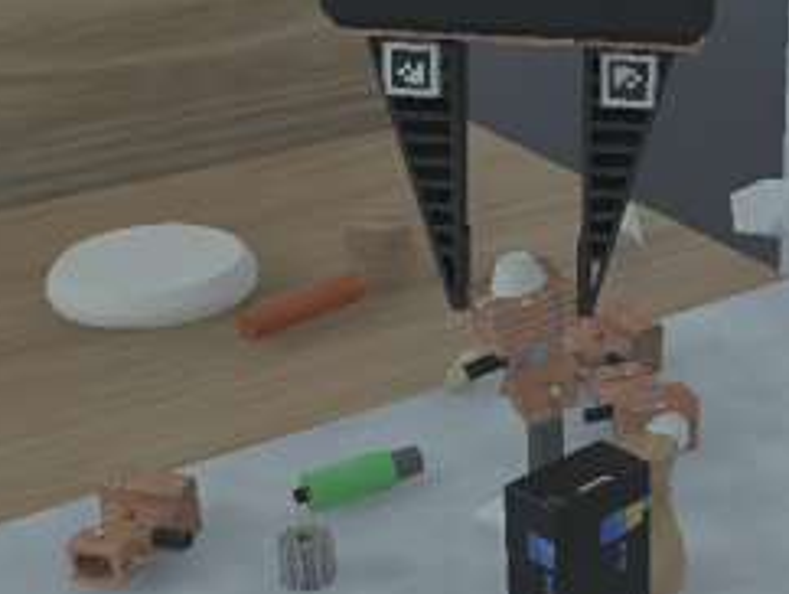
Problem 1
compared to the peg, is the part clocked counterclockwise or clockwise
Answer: clockwise
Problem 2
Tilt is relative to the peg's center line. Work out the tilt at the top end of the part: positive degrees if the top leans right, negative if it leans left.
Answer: -9°
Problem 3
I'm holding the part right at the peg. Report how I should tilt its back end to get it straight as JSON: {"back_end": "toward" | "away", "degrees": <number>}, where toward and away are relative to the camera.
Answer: {"back_end": "away", "degrees": 8}
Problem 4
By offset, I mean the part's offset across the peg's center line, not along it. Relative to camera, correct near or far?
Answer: Far
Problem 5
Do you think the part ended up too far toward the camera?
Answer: Yes
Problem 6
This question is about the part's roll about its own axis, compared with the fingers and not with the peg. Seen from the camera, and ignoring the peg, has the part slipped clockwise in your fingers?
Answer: No
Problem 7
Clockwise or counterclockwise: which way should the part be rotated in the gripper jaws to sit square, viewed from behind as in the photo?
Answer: Clockwise
